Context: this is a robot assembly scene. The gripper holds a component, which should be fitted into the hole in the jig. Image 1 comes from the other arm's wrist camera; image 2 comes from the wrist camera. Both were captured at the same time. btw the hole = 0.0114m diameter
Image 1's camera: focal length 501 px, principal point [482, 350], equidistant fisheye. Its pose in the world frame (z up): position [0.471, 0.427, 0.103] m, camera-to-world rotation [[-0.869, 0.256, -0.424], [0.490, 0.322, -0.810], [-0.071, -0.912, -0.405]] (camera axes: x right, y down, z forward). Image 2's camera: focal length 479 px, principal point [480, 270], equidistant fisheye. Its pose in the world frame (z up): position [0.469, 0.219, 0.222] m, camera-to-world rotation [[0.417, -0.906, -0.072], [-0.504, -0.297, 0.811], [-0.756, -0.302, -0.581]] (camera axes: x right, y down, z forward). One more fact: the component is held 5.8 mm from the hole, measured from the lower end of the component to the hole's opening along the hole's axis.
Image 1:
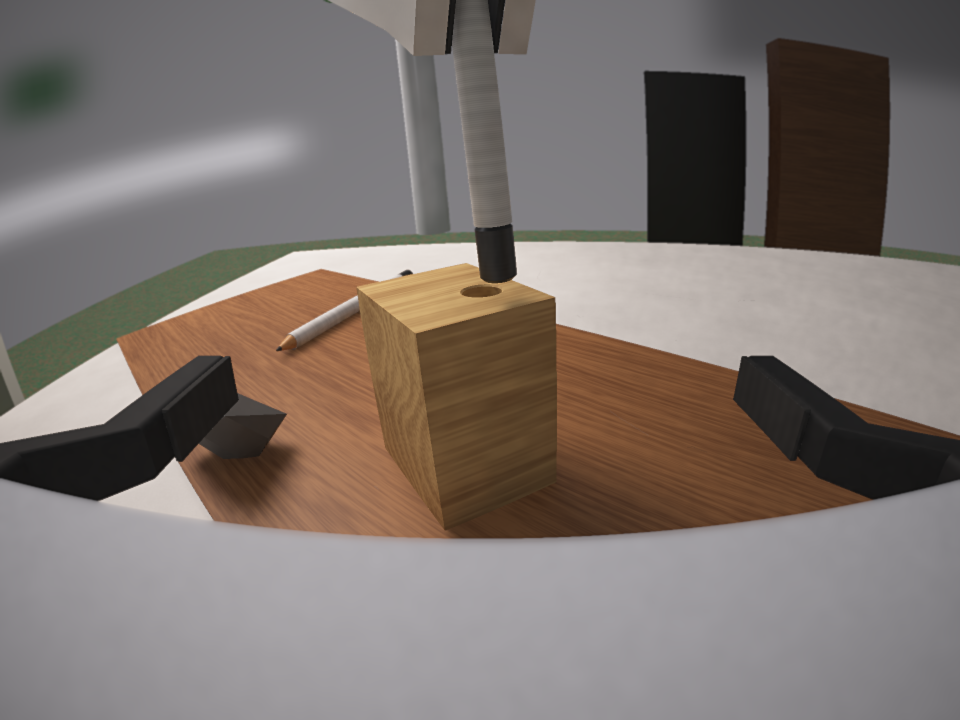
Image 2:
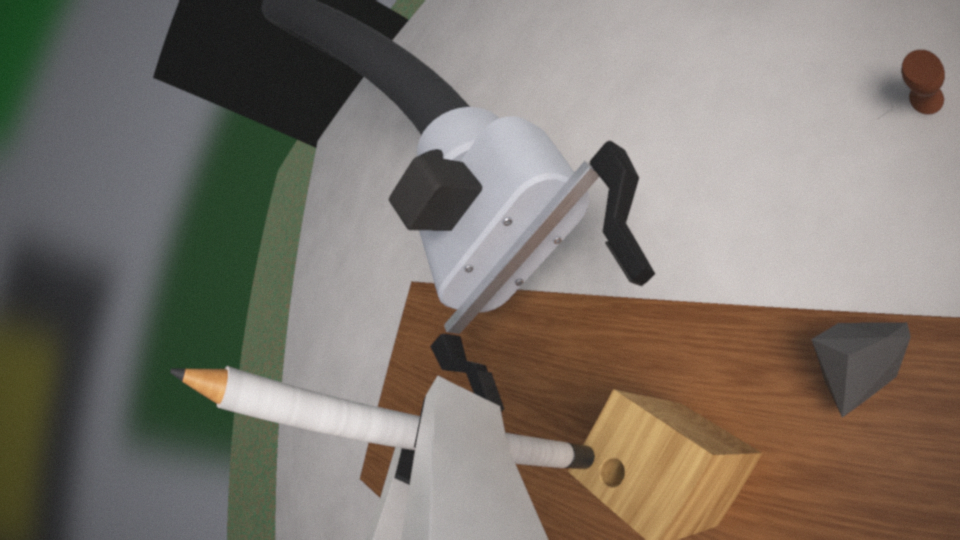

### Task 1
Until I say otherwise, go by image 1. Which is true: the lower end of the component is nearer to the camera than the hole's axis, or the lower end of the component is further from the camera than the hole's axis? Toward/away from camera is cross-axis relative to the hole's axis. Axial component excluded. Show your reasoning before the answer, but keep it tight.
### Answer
Image 1: leading end at [499, 278], hole at [481, 290]
Image 2: leading end at [586, 457], hole at [611, 472]
Let g be the gap along the axis, d the offset away from image 1's camera, and s the offset to the right in image 1
s ≈ 4.8 mm
In image 1 it looks 2.8 mm out along the axis: 0.96 g + 0.29 d - 0.01 s = 2.8
In image 2 it looks -6.2 mm across the axis (down is positive): 0.9 d + 0.44 s = -6.2
Solving: g = 5.8 mm, d = -9.2 mm
=> nearer
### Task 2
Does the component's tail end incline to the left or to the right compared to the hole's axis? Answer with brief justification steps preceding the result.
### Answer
Leading end at [499, 278]
50 mm back along its center line: [477, 84]
If it were straight, that would be at [485, 84]
The difference has a component of 8.3 px to the left
At about 4.16 px/mm, that's 8.3 / 4.16 = 2.0 mm
Its tail end leans asin(2.0 / 50) = 2° that way, so its leading end points to the right
=> left
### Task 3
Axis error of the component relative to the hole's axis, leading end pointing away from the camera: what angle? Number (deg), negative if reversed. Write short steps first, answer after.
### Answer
If it were straight, the component would be seen about 74° from end-on
It's seen about 73° from end-on
Its tail end leans 74 - 73 = 1° nearer to the camera, so its leading end points further from the camera
=> 1
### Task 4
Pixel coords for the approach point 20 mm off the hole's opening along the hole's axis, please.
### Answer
[476, 220]
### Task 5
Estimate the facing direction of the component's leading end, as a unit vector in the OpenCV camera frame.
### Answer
[0.11, 0.90, 0.43]
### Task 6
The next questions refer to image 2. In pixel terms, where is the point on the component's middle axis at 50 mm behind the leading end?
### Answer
[494, 446]
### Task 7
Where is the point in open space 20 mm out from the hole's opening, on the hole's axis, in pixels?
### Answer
[580, 472]
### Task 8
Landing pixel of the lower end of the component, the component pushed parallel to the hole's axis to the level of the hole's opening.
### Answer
[594, 457]
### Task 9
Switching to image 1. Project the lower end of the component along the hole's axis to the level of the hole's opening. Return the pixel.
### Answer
[500, 299]
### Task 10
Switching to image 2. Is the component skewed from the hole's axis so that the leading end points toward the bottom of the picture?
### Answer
yes
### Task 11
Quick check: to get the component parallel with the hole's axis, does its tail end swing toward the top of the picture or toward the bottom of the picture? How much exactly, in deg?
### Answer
down, 2°
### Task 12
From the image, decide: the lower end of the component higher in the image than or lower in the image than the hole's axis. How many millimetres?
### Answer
higher, 5.9 mm
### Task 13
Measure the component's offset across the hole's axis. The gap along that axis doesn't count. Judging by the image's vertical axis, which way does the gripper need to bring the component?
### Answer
Down
